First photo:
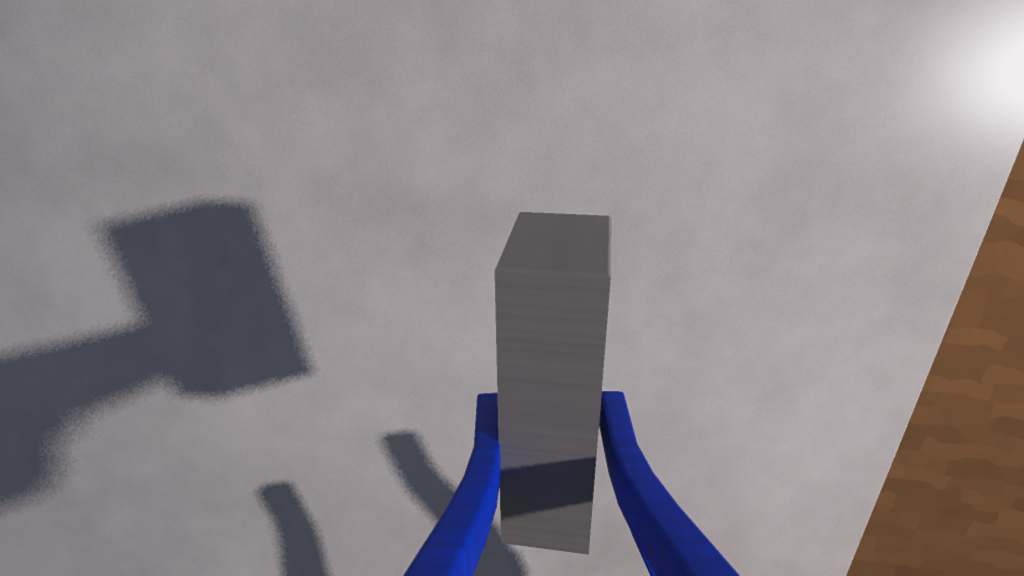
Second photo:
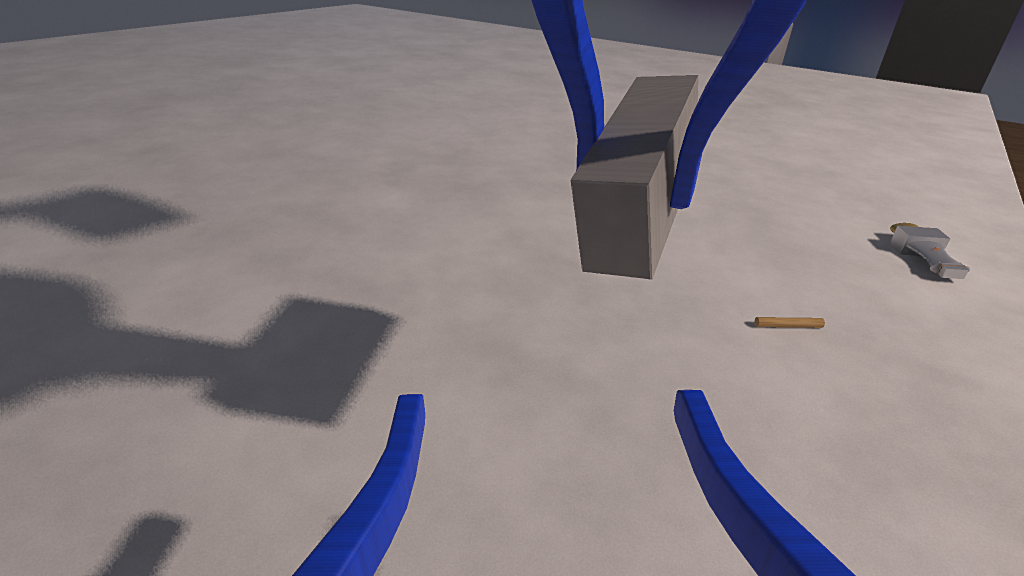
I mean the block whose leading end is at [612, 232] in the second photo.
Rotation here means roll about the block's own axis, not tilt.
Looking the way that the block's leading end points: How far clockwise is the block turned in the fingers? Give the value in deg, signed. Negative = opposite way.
9
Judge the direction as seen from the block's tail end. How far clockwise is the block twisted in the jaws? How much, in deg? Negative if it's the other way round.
9
